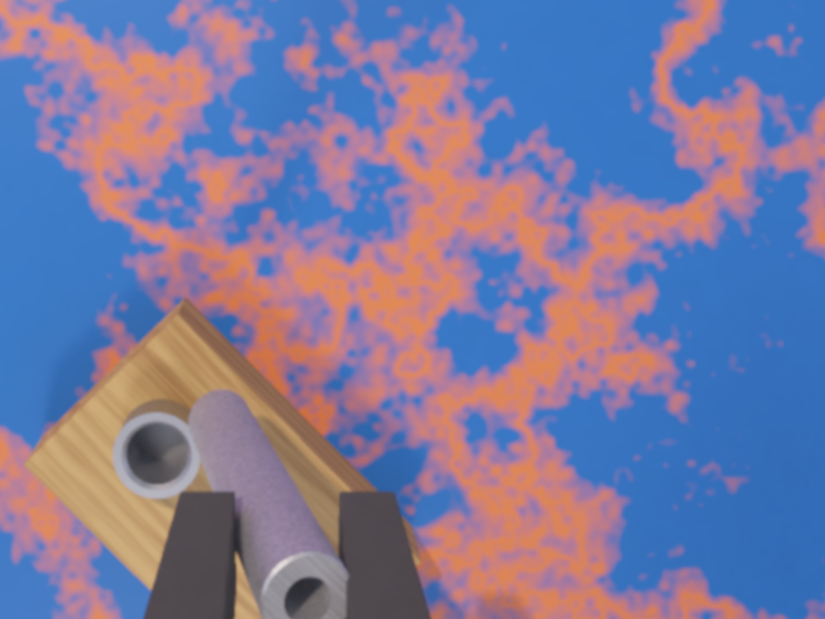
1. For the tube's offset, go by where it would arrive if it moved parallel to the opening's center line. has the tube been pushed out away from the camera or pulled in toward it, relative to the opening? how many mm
pulled in toward the camera, 12.5 mm
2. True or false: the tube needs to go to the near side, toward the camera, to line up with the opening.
False
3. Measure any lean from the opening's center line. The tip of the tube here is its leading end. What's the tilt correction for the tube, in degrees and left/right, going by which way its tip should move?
12° right
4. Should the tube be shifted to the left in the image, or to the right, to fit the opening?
It should be shifted to the left.
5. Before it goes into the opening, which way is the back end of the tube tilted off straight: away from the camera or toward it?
The back end is tilted 4° toward the camera.
